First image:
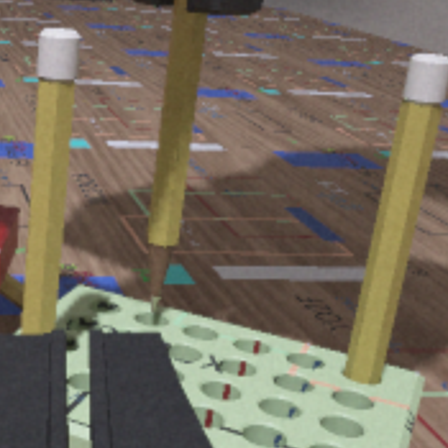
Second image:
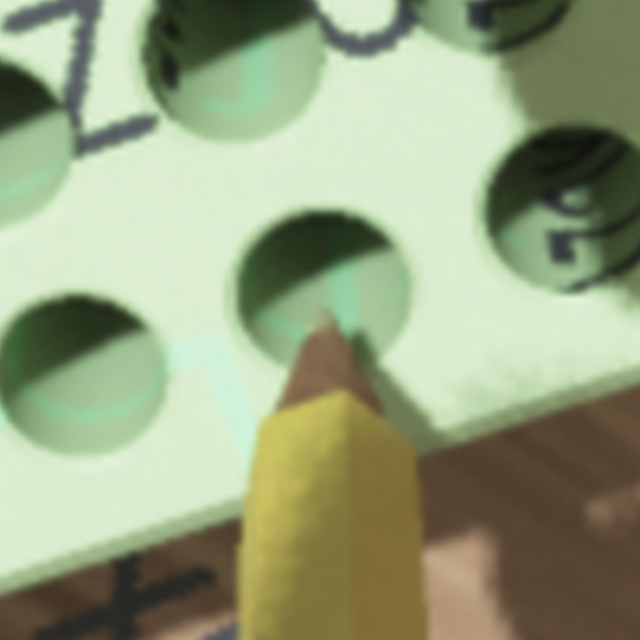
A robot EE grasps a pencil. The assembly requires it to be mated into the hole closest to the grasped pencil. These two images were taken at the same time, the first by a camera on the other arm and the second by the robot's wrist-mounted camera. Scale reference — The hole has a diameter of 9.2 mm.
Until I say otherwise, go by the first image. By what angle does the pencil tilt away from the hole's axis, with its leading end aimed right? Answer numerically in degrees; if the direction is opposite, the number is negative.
0
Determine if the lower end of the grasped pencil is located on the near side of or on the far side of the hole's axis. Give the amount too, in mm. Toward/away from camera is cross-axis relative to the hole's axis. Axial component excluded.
far side, 0.2 mm
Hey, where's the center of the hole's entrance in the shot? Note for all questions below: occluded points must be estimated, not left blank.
[151, 318]
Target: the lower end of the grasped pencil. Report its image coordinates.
[153, 312]
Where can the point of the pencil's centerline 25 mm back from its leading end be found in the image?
[164, 221]
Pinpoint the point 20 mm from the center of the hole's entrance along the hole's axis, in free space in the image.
[160, 246]
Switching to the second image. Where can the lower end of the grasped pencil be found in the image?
[325, 314]
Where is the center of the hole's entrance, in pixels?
[324, 298]
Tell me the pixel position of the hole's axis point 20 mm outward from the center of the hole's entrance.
[327, 455]
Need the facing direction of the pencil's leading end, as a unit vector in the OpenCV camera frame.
[0.01, -0.46, 0.89]
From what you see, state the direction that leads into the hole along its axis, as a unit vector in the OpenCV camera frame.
[0.01, -0.46, 0.89]
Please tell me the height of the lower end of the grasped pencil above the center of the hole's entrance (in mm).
1.6 mm
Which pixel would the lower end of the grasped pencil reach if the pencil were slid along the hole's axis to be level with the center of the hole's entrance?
[325, 303]
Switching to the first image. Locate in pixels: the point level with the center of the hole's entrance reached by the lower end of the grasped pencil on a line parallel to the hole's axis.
[152, 317]
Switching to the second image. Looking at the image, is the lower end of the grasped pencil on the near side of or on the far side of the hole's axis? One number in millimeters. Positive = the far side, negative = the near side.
0.2
